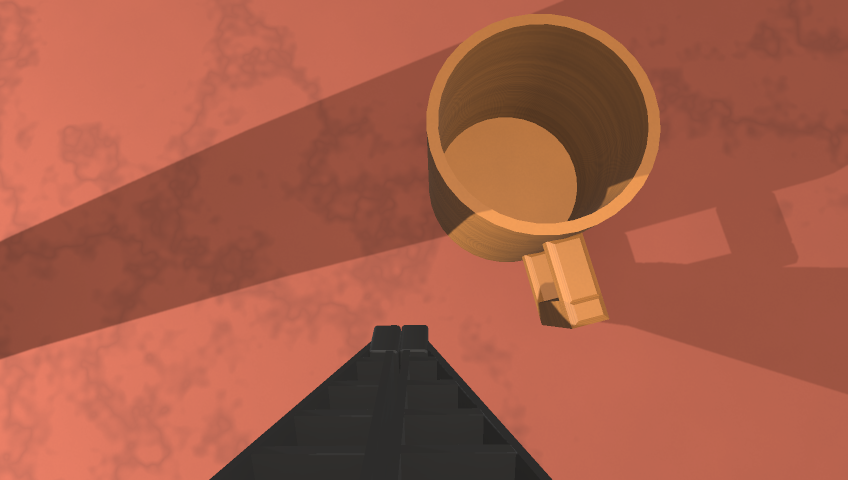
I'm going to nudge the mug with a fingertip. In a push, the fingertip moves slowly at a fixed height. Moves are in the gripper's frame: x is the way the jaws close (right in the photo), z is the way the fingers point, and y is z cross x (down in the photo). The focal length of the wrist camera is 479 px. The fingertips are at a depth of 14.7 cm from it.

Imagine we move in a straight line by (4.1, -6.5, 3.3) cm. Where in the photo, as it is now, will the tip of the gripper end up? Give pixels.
(526, 125)

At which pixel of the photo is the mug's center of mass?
(522, 179)

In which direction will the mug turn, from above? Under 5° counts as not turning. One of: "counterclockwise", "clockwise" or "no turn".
clockwise

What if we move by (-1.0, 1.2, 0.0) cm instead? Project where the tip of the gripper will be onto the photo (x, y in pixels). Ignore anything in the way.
(373, 386)
